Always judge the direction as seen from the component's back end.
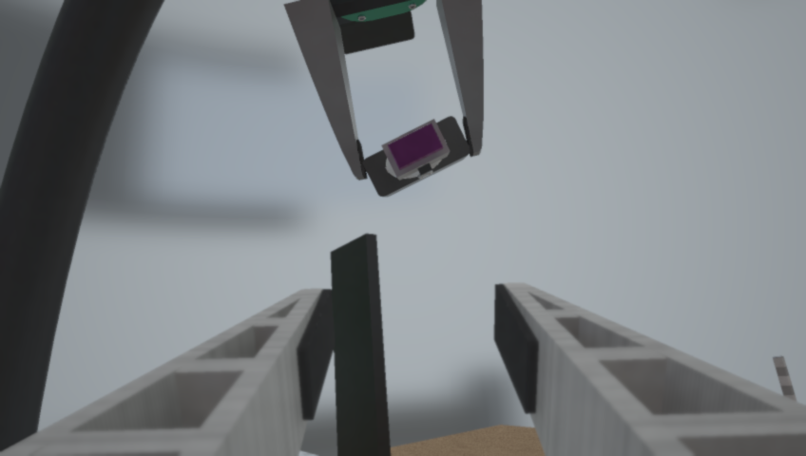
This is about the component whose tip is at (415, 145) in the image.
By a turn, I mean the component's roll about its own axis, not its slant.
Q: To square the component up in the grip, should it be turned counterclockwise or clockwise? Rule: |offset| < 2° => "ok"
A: counterclockwise

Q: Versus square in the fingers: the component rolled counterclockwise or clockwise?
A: clockwise
